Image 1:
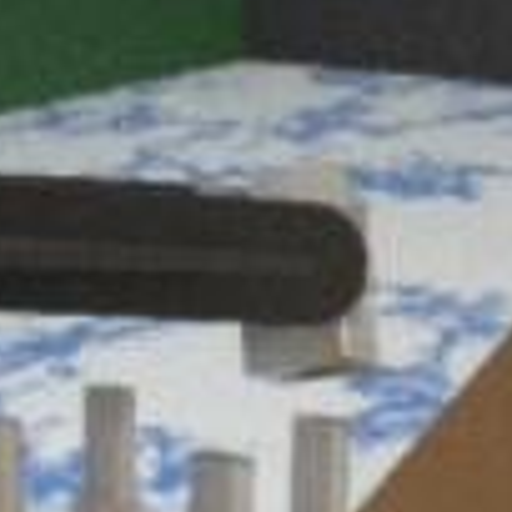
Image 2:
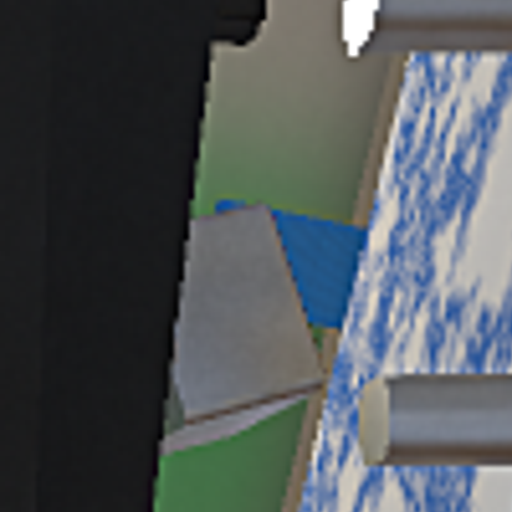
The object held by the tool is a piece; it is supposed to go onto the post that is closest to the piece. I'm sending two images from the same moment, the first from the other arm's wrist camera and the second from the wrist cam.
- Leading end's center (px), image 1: [312, 373]
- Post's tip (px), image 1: [320, 418]
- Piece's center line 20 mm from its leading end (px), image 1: [303, 258]
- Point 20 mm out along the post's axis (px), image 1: [326, 305]
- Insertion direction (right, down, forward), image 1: [-0.07, 0.97, 0.22]
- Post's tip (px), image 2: [373, 421]
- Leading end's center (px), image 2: [247, 324]
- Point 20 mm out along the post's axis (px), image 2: [122, 424]
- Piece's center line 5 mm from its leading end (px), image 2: [193, 338]
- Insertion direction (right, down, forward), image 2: [1.00, -0.01, 0.02]
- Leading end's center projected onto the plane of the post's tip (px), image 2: [364, 323]
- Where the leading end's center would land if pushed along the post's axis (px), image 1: [310, 428]
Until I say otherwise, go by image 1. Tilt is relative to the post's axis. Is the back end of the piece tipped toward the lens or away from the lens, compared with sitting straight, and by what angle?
Away from the lens, 21.4°
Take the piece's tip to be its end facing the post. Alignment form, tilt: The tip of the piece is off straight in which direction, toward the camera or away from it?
The tip is off straight by 21.4° toward the camera.
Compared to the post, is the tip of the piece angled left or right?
Right.
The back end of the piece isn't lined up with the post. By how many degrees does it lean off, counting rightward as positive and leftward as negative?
-7.3°
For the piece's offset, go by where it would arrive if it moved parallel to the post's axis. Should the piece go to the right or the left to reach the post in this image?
The right
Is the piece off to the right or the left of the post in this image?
The left
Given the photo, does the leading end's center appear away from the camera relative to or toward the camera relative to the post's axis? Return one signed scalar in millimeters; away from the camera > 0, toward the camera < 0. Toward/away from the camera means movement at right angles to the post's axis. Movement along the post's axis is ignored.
-8
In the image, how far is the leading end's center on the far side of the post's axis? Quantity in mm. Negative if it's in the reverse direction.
-8
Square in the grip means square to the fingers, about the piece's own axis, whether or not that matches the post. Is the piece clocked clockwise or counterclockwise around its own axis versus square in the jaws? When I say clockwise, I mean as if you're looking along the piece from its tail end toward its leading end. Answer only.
Clockwise
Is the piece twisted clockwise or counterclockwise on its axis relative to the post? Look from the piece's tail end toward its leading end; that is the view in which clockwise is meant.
Counterclockwise
